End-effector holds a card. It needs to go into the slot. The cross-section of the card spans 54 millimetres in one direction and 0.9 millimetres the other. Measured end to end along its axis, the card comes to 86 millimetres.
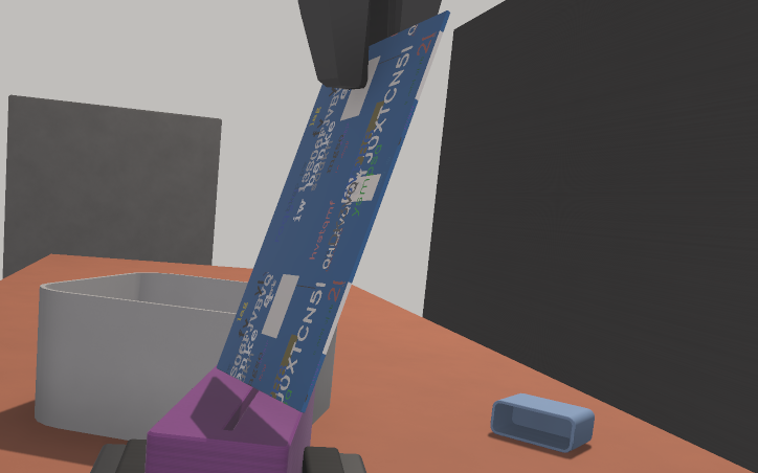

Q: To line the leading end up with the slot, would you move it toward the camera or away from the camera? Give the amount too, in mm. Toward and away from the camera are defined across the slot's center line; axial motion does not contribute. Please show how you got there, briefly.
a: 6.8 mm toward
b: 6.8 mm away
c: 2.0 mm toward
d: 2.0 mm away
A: Leading end at [254, 387], slot at [250, 396]
Gap along the axis ≈ 3.8 mm
Pushed straight in, it lands at [252, 404]
Its miss has a component of 7.7 px toward the camera
Scale that way ≈ 1.14 px/mm
Offset = 7.7 / 1.14 = 6.8 mm
Answer: b
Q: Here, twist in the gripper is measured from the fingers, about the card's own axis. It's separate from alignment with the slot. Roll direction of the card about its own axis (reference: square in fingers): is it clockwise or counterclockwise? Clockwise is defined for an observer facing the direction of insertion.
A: Clockwise
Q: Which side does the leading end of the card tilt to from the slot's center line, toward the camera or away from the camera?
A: Toward
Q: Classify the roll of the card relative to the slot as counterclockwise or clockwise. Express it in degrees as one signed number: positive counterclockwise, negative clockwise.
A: 29
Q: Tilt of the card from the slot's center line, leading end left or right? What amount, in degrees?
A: Left, 16°
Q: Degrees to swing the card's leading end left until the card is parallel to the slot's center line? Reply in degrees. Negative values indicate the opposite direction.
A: -16
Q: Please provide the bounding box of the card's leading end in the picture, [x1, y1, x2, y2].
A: [217, 369, 301, 412]
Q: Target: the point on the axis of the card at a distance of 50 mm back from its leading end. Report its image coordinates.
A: [329, 183]
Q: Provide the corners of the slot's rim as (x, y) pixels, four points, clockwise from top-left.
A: [263, 371], [270, 372], [232, 429], [223, 428]
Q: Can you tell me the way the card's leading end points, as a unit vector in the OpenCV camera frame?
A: [-0.34, 0.94, -0.07]
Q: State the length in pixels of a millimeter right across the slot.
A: 4.2
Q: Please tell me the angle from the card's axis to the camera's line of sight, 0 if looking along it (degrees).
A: 87°
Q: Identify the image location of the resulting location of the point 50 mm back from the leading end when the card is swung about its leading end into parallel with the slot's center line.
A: [271, 164]
